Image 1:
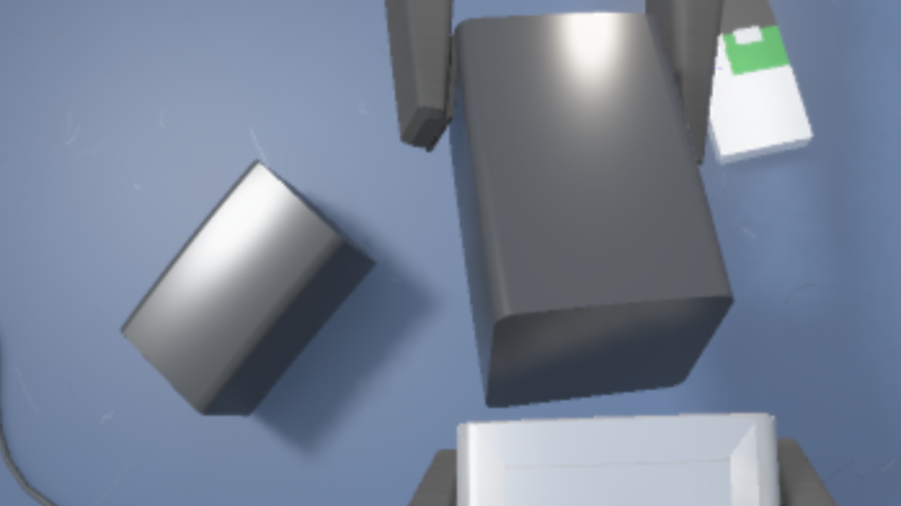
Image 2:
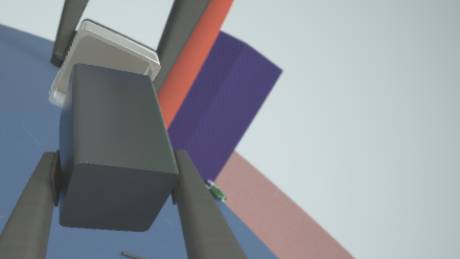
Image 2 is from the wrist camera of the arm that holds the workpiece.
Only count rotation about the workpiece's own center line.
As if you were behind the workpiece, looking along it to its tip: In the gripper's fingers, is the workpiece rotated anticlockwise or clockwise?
clockwise
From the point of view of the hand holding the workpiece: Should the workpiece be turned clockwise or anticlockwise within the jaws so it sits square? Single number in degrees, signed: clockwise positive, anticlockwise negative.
-16
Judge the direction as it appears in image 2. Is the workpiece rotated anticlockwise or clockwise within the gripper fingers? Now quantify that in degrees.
clockwise, 16 deg
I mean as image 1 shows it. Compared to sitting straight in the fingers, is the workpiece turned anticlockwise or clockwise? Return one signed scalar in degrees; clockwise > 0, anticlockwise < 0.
-16
